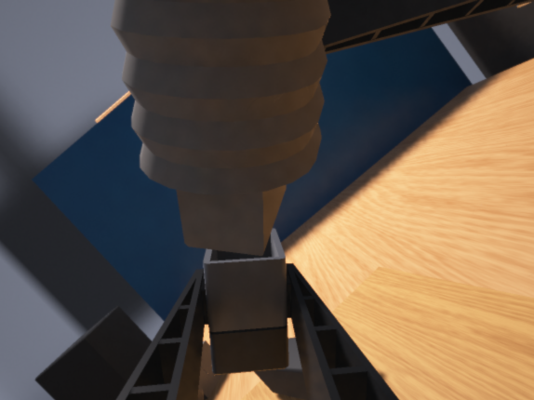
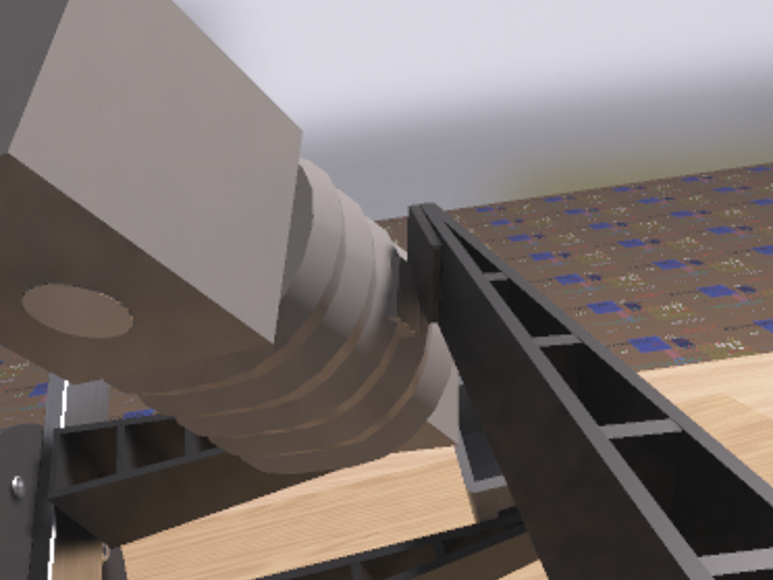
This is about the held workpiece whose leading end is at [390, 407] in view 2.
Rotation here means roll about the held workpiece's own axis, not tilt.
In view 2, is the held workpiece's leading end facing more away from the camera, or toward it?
Away
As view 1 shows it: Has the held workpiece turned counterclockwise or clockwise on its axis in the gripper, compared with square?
Clockwise
